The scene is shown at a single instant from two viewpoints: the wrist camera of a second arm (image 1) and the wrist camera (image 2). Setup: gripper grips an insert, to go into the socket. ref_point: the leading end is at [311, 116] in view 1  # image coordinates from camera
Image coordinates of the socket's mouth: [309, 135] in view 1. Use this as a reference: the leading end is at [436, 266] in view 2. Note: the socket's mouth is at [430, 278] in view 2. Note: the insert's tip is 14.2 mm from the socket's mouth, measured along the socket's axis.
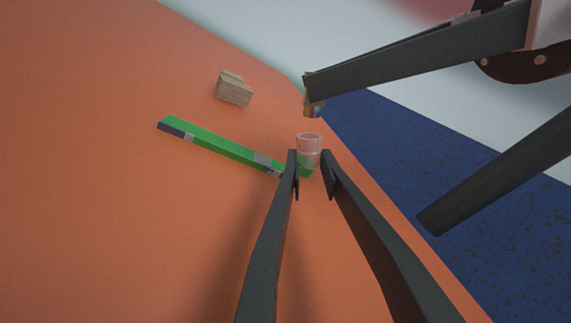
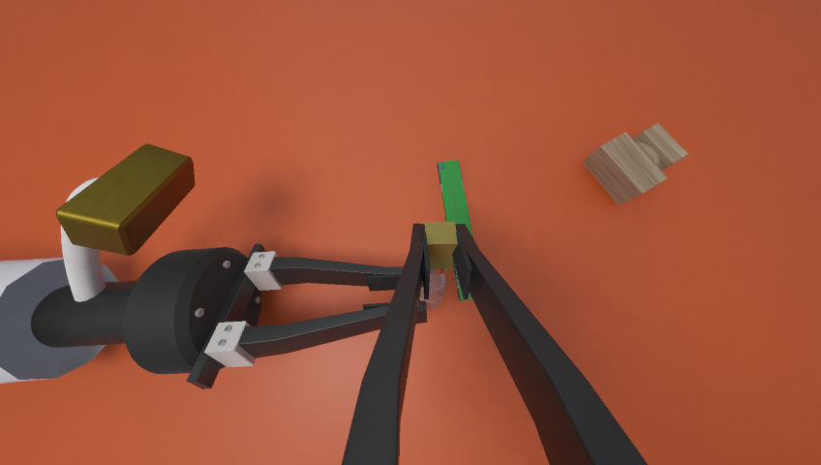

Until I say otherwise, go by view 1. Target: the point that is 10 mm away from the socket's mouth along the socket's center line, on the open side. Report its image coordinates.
[309, 122]
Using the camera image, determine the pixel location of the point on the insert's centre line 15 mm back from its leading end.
[313, 95]
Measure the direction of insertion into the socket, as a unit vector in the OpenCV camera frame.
[0.00, 0.92, 0.39]
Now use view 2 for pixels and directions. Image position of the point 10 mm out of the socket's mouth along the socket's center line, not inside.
[431, 268]
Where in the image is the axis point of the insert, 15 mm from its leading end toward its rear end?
[438, 250]
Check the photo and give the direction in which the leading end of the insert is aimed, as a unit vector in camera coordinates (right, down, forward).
[-0.02, 0.68, 0.74]
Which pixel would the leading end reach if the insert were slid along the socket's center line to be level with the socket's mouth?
[433, 280]
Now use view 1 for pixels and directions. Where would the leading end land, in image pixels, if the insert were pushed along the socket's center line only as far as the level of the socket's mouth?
[310, 134]
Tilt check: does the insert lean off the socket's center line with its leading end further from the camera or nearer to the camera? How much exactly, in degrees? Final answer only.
1° further
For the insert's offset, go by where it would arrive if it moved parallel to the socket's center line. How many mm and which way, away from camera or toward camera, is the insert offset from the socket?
2 mm away from the camera.
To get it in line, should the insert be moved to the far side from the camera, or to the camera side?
To the camera side, 2 mm.
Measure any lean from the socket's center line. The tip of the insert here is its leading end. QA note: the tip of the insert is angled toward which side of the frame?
Left
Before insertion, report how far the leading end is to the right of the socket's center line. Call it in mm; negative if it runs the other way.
1
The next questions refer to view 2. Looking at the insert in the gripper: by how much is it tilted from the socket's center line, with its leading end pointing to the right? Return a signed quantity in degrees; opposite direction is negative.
0
